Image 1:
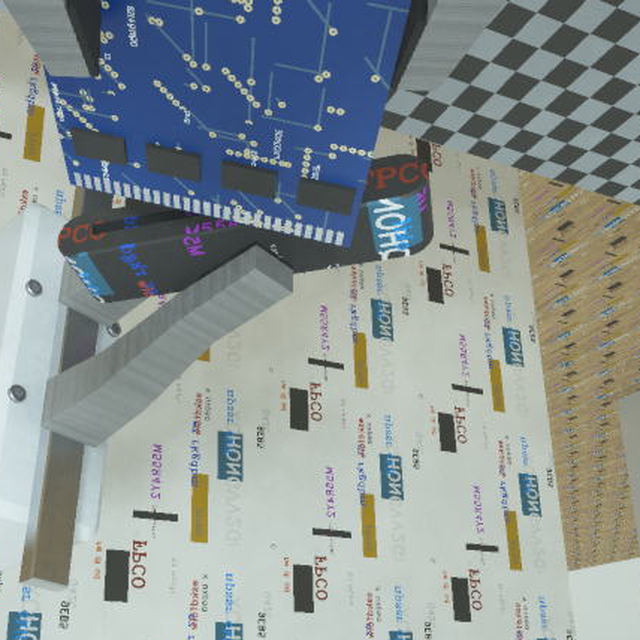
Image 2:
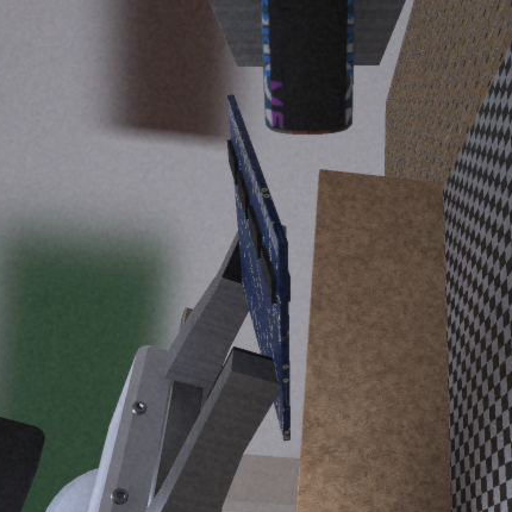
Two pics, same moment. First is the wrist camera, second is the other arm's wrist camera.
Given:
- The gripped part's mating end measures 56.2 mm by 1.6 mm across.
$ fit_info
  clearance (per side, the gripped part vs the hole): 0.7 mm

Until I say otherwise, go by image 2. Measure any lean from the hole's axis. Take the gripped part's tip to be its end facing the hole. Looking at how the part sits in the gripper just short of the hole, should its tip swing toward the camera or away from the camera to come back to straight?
Its tip should swing 17° away from the camera.
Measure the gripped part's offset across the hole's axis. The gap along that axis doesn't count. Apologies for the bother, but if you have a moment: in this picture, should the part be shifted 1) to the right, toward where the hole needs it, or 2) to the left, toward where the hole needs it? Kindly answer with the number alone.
1
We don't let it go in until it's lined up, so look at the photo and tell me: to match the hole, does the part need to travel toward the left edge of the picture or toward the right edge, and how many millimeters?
Toward the right edge, 11.3 mm
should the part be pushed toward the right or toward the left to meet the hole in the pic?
toward the right
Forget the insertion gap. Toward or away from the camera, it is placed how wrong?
Too far away from the camera
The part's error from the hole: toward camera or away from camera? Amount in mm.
Away from camera, 2.8 mm.
